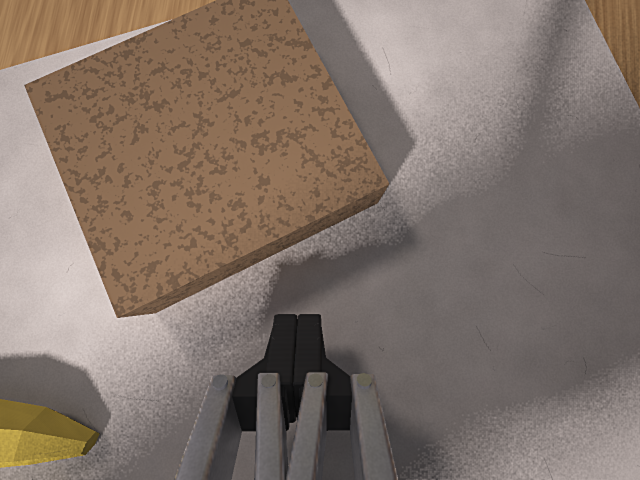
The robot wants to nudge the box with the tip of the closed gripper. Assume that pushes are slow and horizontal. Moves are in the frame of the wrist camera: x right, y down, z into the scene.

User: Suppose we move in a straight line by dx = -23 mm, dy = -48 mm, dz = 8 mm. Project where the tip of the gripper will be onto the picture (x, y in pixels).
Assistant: [246, 216]

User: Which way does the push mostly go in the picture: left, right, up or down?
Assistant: up

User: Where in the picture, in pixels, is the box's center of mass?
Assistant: [213, 148]

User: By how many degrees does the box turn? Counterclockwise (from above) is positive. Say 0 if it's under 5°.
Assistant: 0
